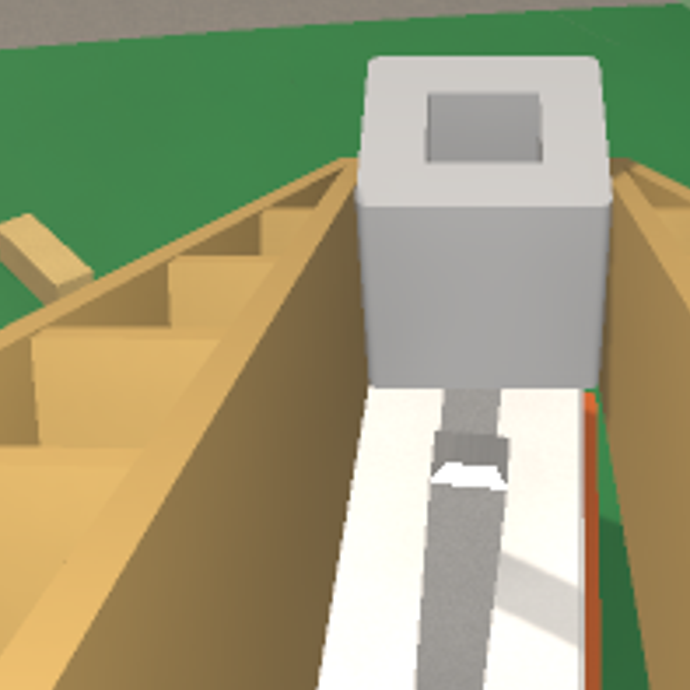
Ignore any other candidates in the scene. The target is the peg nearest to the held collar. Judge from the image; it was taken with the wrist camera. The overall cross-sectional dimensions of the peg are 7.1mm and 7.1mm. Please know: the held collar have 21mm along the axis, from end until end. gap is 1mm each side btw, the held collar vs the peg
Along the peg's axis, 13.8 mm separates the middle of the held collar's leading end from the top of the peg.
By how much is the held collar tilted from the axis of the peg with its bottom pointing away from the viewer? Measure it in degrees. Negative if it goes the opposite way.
8
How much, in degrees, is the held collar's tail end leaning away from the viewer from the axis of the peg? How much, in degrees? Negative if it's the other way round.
-8
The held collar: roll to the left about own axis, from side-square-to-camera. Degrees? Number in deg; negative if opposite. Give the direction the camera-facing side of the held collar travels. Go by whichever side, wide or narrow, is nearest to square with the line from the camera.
0
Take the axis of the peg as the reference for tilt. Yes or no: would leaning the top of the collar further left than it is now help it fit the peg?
no
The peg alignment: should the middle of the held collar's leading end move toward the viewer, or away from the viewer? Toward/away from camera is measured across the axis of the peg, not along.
toward
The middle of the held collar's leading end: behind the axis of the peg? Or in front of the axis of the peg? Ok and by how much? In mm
behind, 3 mm
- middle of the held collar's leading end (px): (483, 310)
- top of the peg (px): (471, 449)
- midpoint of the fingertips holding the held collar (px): (483, 255)
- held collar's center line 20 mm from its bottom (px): (483, 132)
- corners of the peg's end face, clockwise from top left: (448, 431), (496, 435), (494, 467), (445, 463)
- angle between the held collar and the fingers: 62°
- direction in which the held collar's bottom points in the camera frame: [0.00, 0.73, 0.68]
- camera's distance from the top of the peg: 14.6 cm
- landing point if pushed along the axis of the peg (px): (472, 428)
